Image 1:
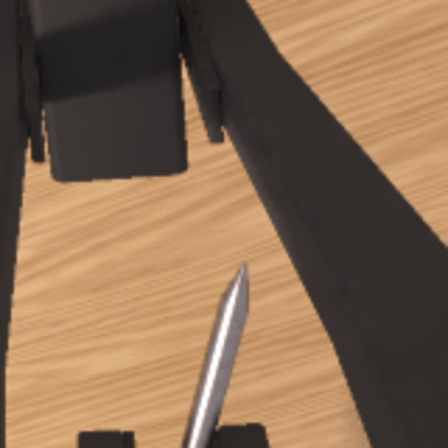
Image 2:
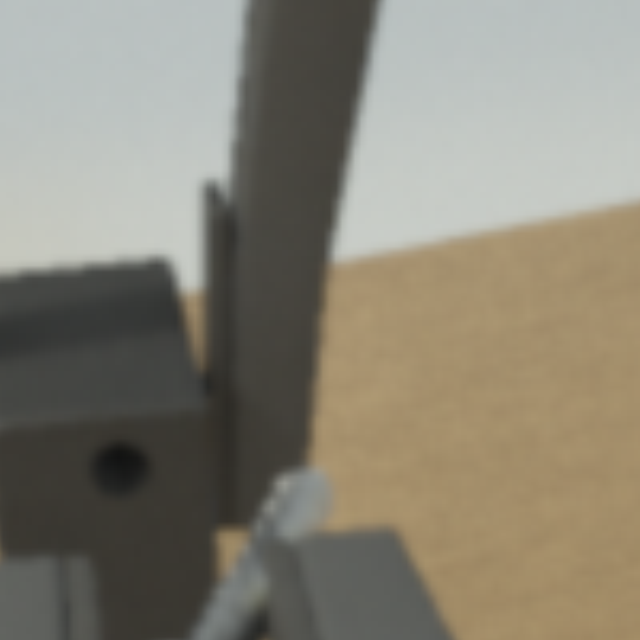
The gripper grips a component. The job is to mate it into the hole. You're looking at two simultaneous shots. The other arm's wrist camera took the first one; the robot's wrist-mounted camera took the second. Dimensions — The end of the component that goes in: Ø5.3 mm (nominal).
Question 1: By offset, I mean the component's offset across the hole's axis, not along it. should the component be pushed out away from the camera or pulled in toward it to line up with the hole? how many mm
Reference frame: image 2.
pushed out away from the camera, 4.1 mm
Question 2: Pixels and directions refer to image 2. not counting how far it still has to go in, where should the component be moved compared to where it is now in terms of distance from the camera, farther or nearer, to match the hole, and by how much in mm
farther, 4.1 mm
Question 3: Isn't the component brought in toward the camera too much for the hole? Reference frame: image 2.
Yes
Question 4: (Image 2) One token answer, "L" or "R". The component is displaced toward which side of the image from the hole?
R
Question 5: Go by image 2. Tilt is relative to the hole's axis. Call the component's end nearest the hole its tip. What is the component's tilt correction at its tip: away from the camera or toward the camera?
The tip needs 10° toward the camera.
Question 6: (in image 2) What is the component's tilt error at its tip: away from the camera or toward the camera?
The tip is off by 10° away from the camera.
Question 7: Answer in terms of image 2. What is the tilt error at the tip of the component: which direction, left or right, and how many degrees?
Right, 15°
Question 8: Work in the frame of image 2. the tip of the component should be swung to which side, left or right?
left
